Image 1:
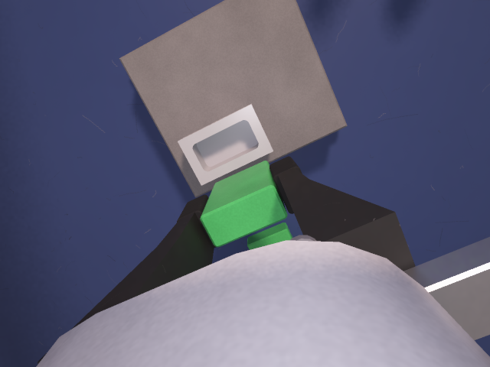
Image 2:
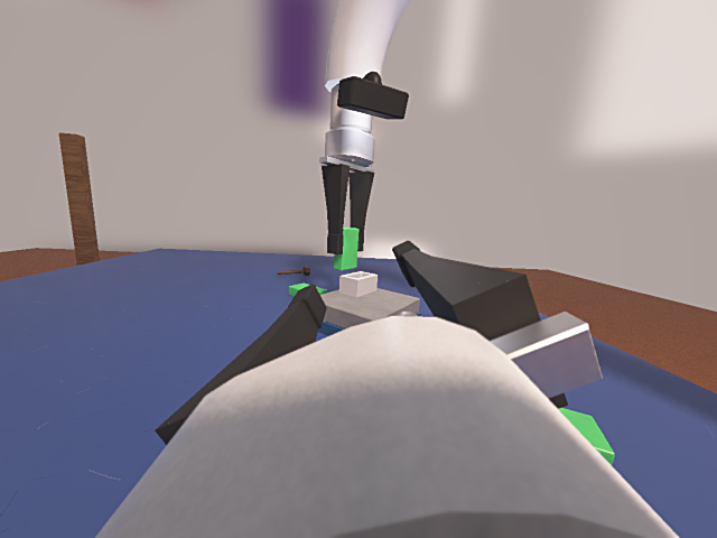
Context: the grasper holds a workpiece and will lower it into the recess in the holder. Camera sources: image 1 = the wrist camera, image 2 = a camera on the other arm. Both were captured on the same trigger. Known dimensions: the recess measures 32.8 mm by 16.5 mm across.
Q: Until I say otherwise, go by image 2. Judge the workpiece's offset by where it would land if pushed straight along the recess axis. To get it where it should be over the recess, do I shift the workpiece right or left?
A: right
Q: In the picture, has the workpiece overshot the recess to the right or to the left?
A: It has overshot to the left.
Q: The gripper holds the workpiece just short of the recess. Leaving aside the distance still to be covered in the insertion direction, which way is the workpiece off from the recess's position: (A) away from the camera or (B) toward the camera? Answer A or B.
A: A
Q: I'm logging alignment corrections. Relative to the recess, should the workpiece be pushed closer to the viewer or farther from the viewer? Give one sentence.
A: It should be pushed closer to the viewer.
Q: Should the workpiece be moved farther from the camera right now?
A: No
